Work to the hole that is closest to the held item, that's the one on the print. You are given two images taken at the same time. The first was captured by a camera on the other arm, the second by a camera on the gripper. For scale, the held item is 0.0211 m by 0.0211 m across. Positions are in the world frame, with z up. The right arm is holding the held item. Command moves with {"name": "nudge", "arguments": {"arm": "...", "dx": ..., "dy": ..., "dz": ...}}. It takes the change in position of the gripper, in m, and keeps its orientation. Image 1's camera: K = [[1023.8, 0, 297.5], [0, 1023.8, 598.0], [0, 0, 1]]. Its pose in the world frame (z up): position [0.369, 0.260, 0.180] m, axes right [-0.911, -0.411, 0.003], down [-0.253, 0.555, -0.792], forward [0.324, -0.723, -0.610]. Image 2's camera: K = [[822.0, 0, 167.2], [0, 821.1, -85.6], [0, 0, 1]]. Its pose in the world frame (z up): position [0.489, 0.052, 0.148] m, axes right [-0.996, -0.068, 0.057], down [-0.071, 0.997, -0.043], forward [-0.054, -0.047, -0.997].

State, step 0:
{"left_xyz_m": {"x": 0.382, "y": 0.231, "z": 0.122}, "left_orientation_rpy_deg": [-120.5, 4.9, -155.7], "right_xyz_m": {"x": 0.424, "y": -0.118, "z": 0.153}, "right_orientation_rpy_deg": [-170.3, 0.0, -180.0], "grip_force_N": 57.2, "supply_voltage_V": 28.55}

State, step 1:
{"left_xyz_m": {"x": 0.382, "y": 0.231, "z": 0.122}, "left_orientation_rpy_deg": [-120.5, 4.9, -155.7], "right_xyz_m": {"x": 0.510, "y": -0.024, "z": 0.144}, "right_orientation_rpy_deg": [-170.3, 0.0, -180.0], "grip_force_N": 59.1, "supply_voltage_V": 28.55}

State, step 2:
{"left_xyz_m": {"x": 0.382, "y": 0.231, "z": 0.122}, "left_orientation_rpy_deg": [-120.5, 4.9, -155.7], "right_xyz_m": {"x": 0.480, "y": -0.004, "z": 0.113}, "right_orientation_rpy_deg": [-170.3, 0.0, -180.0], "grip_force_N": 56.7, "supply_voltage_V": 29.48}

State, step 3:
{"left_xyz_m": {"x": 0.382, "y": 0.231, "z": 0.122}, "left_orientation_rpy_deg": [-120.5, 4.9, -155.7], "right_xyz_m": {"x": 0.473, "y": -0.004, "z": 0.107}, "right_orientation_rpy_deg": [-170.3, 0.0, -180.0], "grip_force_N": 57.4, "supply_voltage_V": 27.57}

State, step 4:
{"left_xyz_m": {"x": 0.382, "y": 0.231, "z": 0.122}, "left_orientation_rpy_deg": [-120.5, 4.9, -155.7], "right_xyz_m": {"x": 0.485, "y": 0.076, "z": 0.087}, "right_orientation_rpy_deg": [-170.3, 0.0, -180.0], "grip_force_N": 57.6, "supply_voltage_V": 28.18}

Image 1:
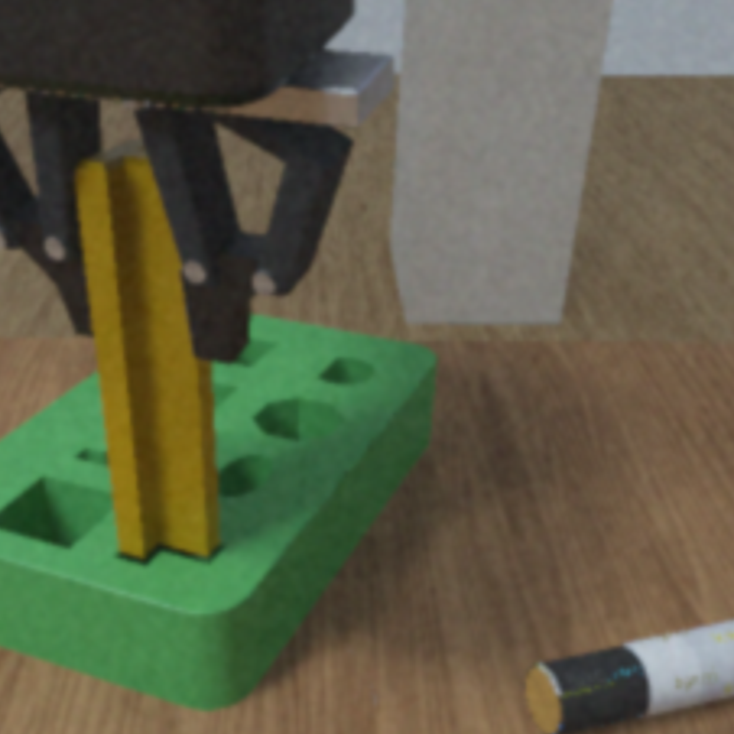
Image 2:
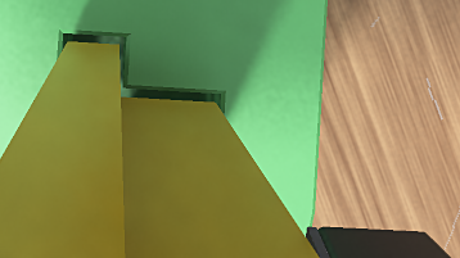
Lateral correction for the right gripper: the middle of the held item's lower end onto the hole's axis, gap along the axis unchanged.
{"name": "nudge", "arguments": {"arm": "right", "dx": 0.000, "dy": 0.000, "dz": 0.000}}
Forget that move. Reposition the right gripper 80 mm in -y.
{"name": "nudge", "arguments": {"arm": "right", "dx": 0.000, "dy": -0.080, "dz": 0.000}}
